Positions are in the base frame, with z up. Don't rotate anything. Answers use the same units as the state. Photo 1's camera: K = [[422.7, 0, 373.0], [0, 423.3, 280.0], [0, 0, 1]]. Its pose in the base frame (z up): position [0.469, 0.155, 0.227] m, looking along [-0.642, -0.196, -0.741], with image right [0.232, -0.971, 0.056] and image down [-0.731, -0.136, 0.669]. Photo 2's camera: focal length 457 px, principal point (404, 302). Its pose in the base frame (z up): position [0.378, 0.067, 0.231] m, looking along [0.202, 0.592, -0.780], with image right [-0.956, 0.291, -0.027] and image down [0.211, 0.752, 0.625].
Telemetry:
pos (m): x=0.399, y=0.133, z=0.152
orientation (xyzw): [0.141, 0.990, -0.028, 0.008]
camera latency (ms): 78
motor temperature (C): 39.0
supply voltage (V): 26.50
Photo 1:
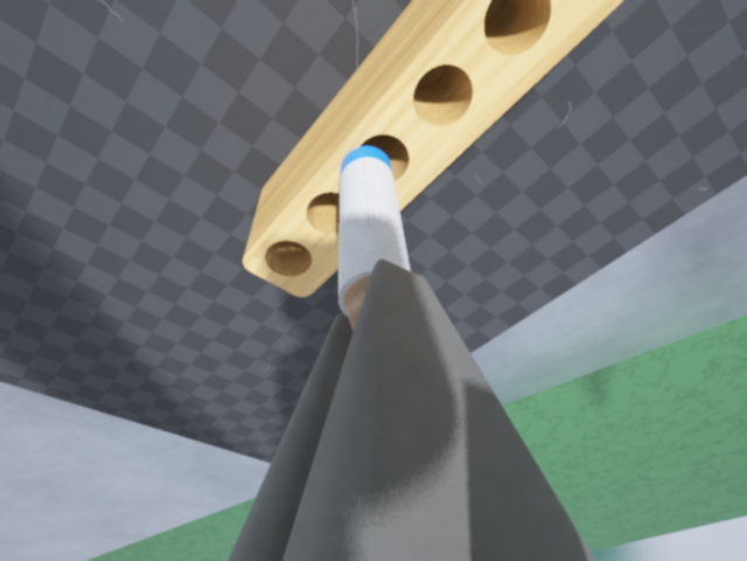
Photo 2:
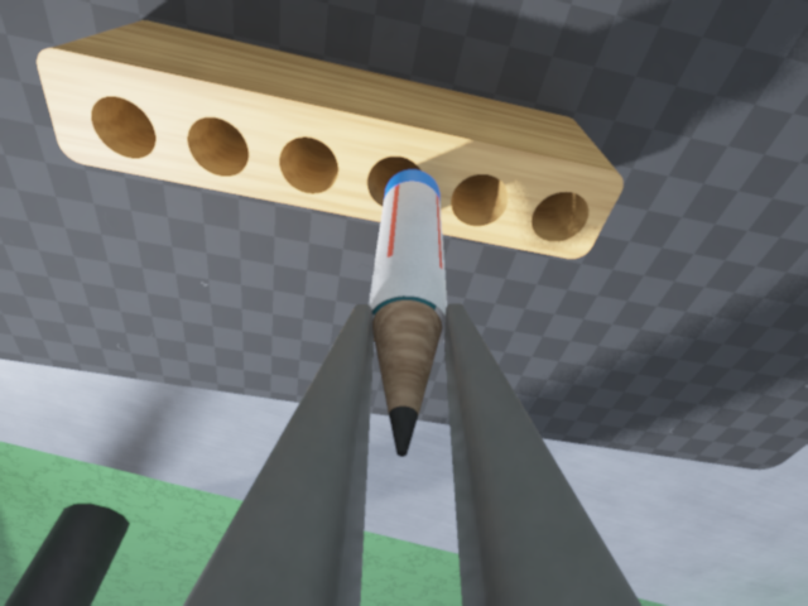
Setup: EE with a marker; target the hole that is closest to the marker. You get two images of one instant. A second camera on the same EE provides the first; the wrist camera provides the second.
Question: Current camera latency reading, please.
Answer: 78 ms

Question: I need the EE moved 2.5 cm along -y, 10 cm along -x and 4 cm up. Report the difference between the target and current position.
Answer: x=-0.100, y=-0.025, z=0.040
